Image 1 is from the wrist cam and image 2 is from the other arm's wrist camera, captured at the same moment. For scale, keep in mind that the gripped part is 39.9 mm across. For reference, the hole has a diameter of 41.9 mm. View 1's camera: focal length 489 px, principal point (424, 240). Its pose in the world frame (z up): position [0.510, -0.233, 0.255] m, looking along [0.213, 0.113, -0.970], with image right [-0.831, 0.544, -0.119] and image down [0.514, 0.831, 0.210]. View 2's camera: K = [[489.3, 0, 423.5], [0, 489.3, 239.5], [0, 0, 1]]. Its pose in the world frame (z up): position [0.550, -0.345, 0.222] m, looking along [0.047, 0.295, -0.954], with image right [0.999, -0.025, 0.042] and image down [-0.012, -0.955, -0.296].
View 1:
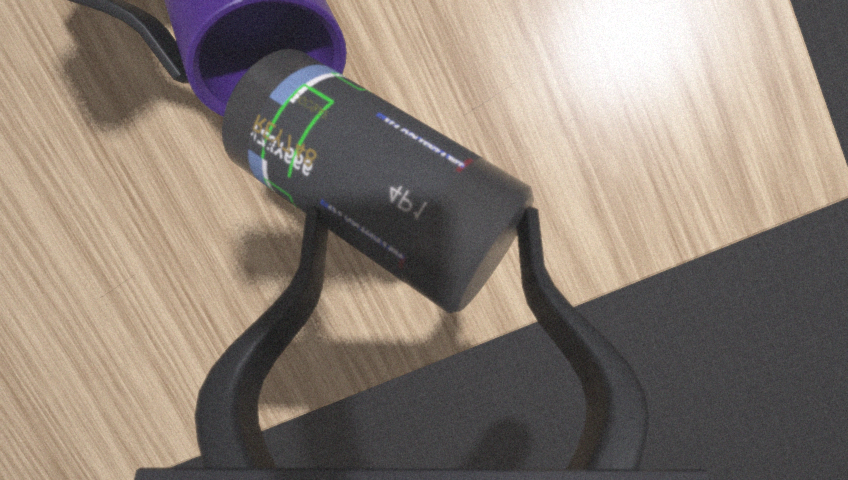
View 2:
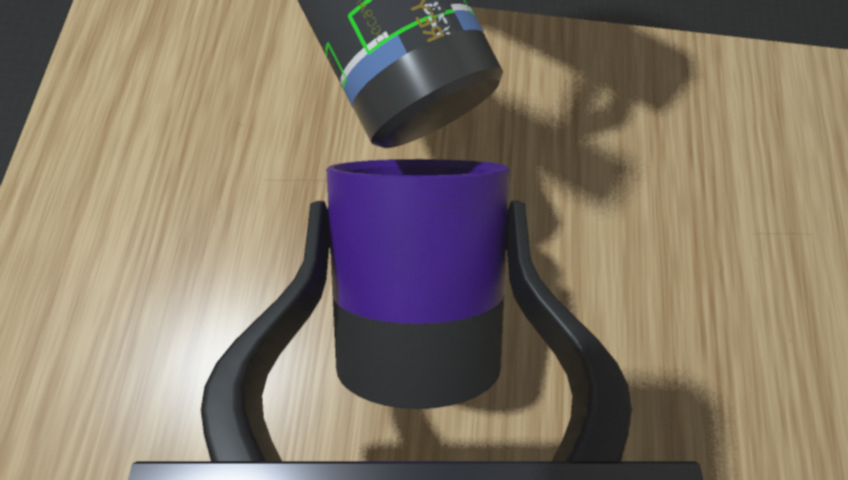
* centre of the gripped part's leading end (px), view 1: (270, 109)
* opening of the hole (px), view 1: (272, 67)
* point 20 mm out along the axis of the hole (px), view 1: (290, 113)
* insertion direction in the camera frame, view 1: [-0.40, -0.82, 0.41]
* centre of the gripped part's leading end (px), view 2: (439, 116)
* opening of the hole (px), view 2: (418, 165)
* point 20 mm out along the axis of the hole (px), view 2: (417, 89)
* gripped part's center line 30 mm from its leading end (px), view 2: (388, 16)
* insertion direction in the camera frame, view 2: [0.00, 0.97, 0.24]
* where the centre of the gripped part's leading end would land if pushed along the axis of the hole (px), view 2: (439, 165)
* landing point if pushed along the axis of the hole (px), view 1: (259, 79)
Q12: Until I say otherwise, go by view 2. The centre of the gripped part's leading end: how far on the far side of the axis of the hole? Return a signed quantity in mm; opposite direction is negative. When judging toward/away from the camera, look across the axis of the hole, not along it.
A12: 1.0
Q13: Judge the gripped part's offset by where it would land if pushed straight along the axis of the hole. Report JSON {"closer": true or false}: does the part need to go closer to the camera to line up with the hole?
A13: {"closer": true}
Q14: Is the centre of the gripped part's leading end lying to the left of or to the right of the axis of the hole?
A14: right
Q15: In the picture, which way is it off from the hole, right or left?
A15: right
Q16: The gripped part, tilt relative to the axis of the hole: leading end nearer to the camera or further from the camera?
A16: nearer
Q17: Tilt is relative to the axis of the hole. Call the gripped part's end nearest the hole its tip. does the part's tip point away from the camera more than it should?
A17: no
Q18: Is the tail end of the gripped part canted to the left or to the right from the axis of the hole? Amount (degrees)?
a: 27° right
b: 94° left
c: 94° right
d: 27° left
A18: d
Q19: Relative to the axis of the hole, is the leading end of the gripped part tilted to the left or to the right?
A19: right
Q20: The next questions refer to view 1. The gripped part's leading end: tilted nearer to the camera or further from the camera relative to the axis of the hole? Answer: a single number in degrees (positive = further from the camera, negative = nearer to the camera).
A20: -1
